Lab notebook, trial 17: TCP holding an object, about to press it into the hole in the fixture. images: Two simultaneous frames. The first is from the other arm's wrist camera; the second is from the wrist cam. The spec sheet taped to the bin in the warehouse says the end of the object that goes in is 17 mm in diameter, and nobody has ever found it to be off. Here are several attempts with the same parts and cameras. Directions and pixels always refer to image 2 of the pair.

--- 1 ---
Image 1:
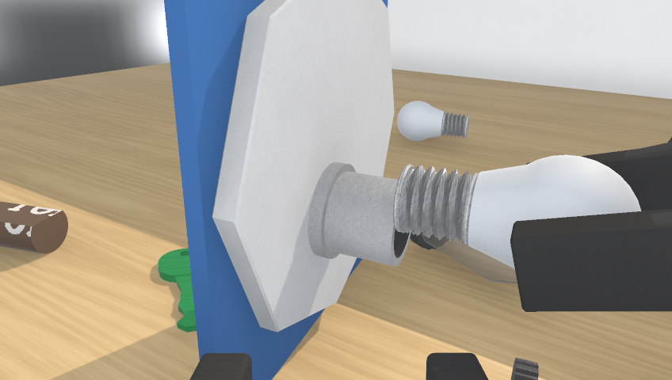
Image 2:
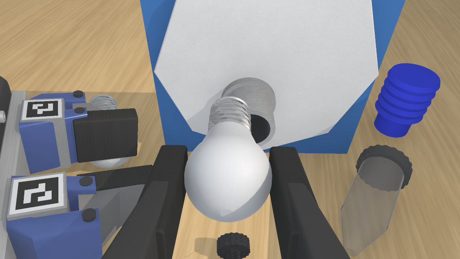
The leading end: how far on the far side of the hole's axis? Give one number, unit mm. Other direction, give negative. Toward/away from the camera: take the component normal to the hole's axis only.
-12
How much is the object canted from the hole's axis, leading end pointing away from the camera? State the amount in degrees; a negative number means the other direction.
2
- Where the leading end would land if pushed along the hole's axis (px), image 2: x=230, y=109
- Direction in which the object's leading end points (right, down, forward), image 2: [0.02, -0.65, 0.76]

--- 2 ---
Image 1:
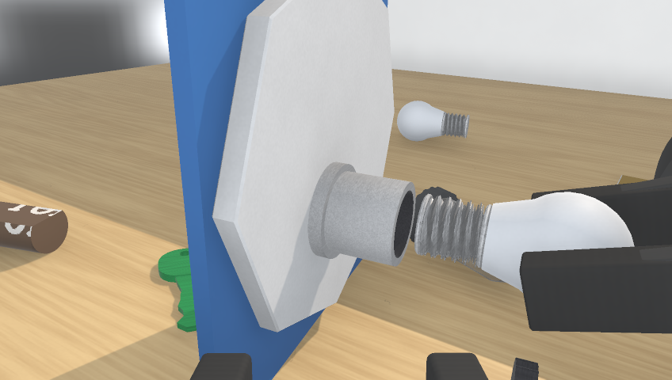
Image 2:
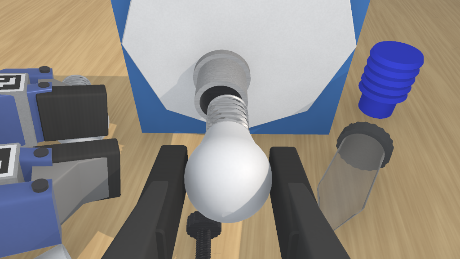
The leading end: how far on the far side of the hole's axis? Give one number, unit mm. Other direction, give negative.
0
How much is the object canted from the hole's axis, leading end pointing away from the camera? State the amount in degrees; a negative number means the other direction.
0
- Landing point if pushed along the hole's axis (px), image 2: x=227, y=103
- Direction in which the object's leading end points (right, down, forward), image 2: [-0.01, -0.67, 0.74]

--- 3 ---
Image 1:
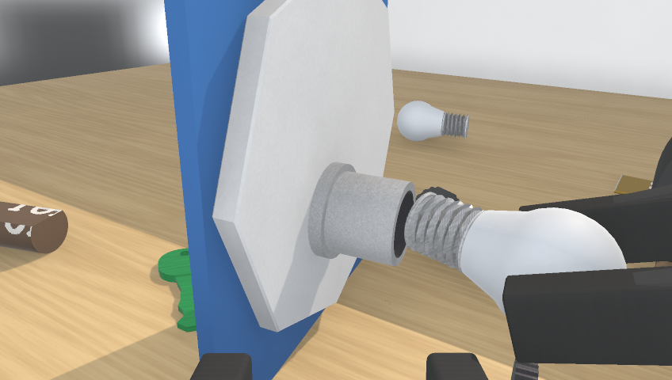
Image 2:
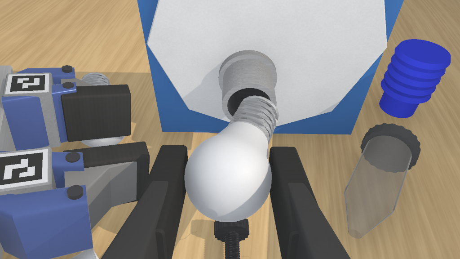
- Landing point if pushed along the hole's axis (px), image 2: x=258, y=105
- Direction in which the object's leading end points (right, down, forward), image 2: [0.36, -0.65, 0.67]

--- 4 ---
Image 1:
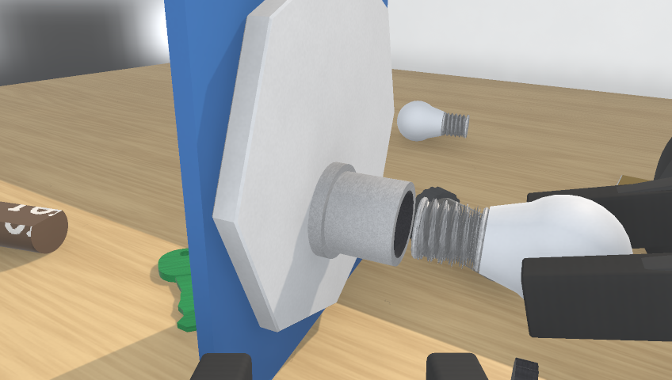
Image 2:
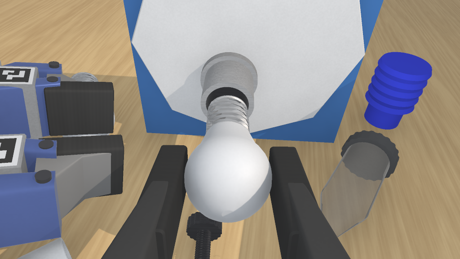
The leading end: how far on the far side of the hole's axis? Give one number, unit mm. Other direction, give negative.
0
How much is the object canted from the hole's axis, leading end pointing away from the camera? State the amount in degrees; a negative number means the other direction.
0
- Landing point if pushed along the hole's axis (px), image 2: x=228, y=105
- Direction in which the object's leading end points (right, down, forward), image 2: [-0.01, -0.66, 0.75]

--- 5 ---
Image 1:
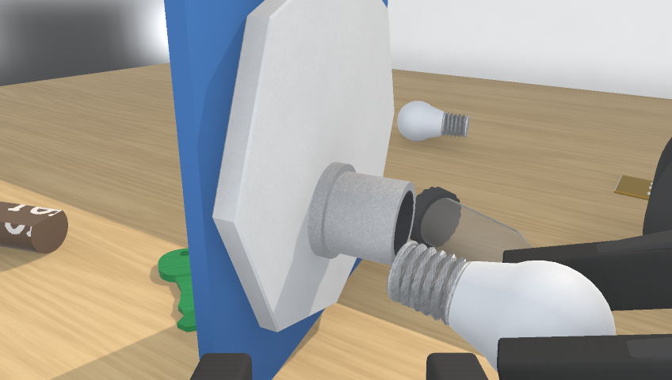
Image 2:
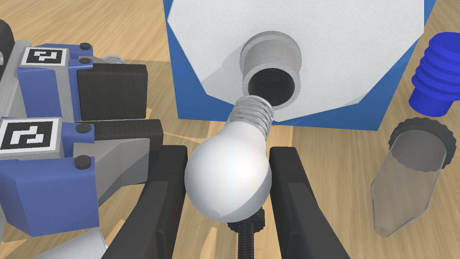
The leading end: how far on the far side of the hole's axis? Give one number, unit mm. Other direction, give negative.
10
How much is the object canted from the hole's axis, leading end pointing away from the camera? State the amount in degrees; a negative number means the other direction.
0
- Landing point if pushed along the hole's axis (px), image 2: x=254, y=107
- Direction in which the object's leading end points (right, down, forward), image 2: [0.30, -0.66, 0.69]

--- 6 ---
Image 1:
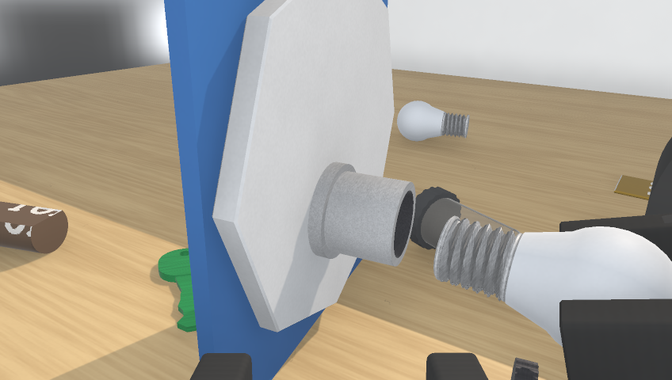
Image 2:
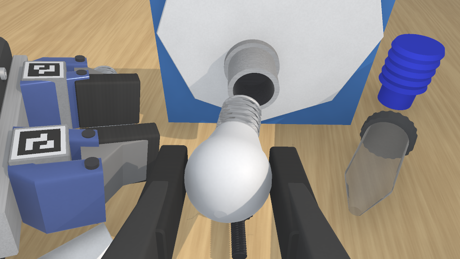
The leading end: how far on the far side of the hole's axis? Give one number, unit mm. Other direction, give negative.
1
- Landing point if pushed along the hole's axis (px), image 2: x=241, y=92
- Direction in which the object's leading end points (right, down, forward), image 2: [0.15, -0.67, 0.73]
